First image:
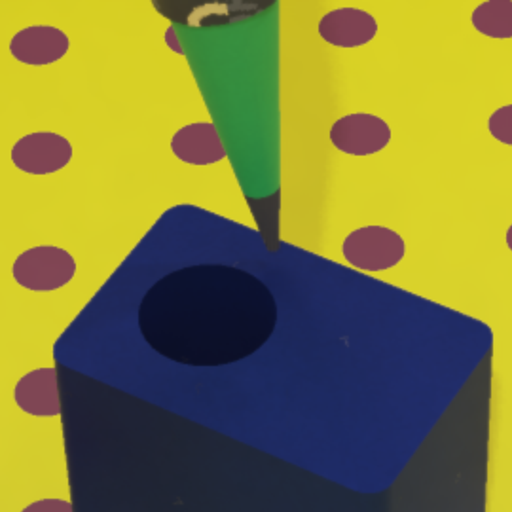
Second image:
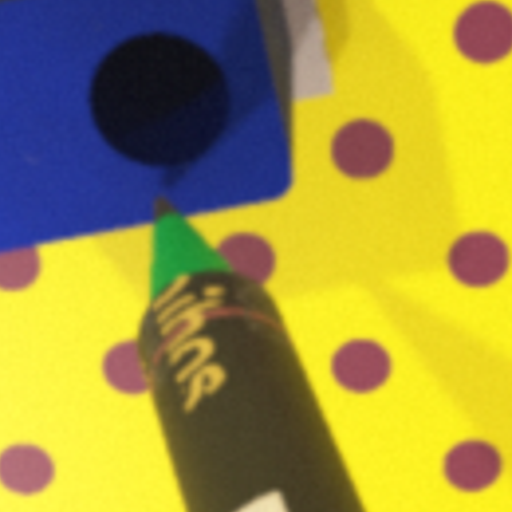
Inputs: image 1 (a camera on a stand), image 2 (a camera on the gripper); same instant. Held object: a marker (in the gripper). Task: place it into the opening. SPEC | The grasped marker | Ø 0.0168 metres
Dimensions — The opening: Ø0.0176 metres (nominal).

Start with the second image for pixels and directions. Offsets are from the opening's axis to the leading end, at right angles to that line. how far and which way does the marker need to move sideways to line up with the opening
1.8 mm left
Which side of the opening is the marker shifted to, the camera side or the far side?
The far side, 12.4 mm.
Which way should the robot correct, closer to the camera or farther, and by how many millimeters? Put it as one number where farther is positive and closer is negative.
-12.4 mm
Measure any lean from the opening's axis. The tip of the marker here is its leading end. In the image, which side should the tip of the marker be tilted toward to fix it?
Right
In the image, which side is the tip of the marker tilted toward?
Left
